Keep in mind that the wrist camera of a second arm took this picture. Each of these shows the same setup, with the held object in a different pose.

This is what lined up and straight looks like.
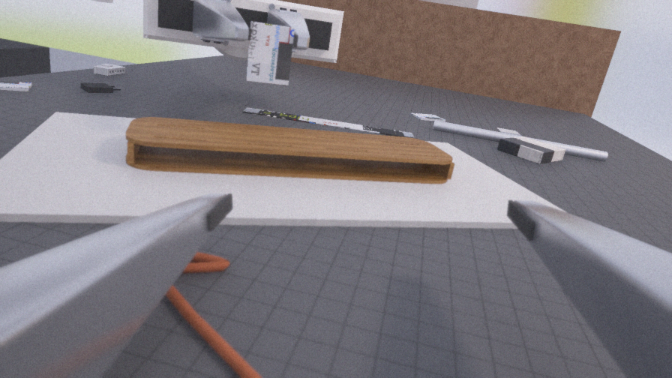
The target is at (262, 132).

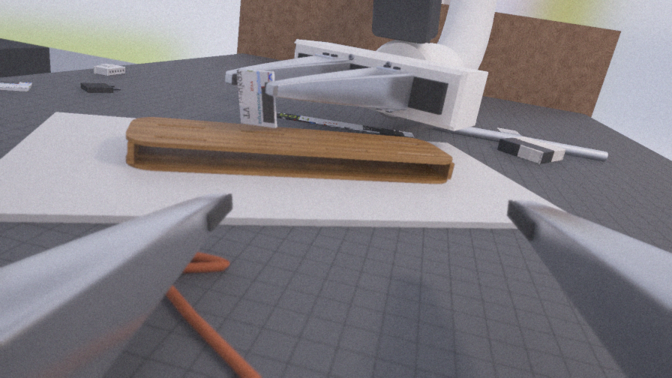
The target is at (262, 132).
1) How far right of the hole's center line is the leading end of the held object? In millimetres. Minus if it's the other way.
-3
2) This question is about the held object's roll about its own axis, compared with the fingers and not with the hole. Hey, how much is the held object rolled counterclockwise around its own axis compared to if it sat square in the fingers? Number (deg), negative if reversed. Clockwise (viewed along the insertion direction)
+10.9
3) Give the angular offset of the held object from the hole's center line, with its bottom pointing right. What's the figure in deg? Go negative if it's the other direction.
+8.9
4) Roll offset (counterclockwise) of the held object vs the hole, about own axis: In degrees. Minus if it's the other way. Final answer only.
-40.7

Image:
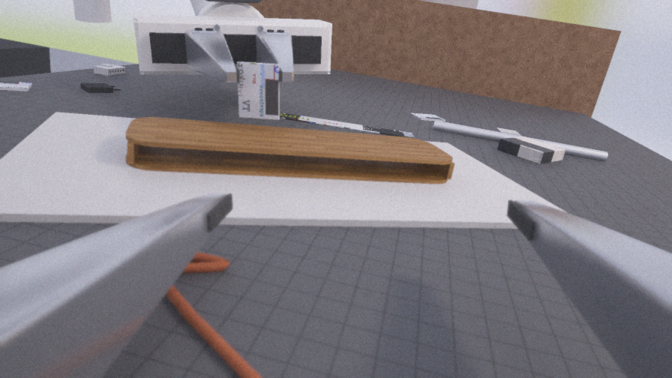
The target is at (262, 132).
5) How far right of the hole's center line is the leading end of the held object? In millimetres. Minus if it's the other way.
-3
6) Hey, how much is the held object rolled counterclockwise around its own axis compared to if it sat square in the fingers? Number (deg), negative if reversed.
-22.1
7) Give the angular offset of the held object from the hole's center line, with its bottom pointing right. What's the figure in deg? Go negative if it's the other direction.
+6.4
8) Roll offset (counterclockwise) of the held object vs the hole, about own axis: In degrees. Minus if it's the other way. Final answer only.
-22.1

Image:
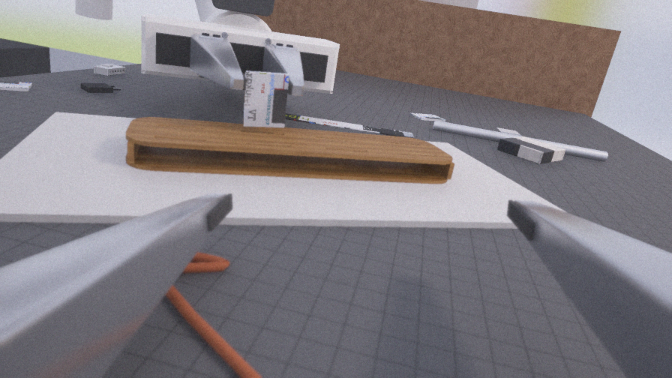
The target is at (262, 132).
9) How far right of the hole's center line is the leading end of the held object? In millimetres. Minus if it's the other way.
0
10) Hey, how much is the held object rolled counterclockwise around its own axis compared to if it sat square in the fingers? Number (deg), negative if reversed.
+0.1
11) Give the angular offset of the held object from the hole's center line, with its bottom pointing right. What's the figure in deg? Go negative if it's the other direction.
+1.4
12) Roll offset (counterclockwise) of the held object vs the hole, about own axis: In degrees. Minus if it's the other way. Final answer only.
0.0

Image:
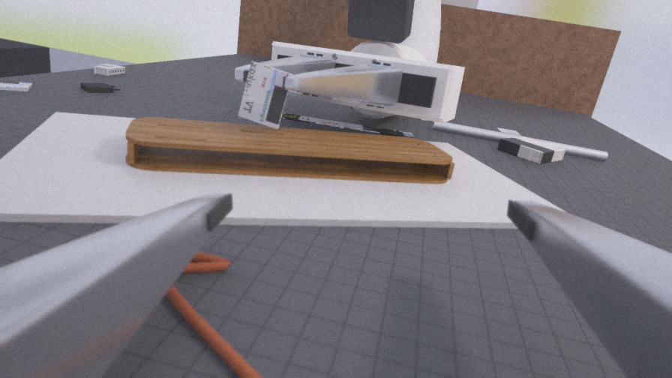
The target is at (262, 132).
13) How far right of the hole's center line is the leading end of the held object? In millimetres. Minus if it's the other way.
-3
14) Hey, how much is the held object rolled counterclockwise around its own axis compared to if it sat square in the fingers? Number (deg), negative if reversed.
+17.0
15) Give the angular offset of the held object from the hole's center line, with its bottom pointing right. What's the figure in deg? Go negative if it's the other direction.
-8.9
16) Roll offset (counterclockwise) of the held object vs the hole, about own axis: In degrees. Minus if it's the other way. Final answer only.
-24.3
